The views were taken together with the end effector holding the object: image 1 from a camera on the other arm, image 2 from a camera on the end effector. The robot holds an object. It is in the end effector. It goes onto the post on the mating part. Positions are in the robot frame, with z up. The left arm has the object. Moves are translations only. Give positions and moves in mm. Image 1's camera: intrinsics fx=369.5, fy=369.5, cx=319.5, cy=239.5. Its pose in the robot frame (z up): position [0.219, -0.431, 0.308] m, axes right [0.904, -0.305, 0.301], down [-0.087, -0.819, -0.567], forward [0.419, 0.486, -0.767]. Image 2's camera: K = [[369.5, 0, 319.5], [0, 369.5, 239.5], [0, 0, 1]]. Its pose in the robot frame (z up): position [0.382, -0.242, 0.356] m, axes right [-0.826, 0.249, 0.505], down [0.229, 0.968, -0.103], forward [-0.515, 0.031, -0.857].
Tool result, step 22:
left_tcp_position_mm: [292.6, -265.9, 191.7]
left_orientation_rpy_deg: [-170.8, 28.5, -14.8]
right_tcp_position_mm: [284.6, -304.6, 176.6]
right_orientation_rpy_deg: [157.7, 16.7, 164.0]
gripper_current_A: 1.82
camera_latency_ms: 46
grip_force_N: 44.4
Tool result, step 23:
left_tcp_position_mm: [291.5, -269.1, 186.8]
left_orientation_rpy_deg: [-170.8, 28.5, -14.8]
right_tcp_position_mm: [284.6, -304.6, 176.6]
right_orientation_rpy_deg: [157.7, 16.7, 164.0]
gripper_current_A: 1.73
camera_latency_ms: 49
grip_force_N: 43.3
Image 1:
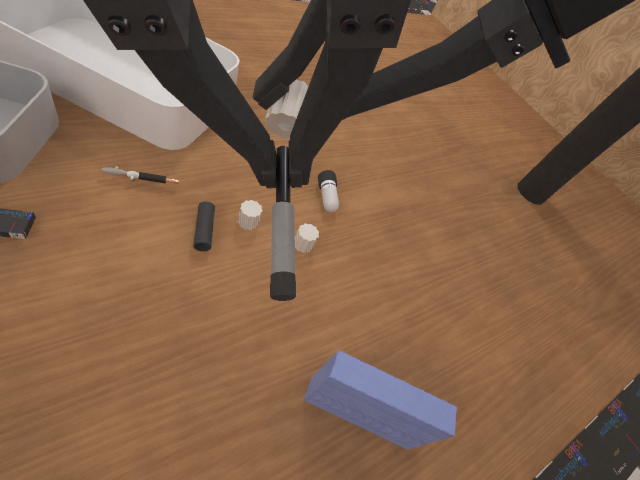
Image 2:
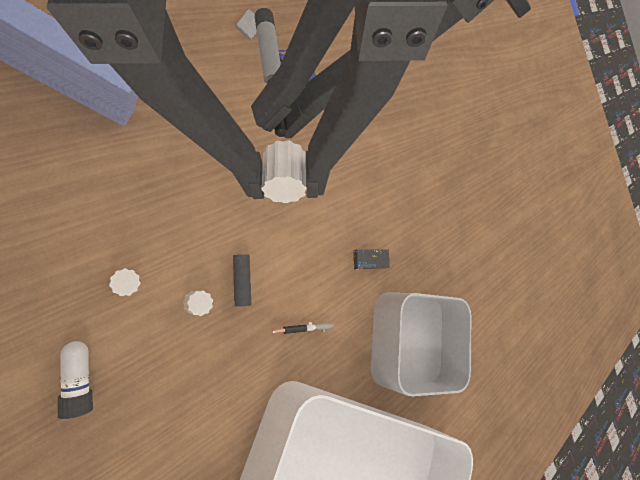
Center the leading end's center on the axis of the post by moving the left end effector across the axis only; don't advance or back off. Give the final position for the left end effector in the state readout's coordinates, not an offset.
[290.8, -268.7, 185.4]

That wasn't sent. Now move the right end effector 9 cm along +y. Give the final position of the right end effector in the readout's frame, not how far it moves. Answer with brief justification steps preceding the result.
Now at [284.6, -304.6, 176.6]
Move by [0.0, 90.0, 0.0]
x: 284.6 + 0.0 = 284.6
y: -304.6 + 90.0 = -214.6
z: 176.6 + 0.0 = 176.6
Final answer: [284.6, -214.6, 176.6]

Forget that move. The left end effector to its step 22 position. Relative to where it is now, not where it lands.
[1.1, 3.2, 4.9]
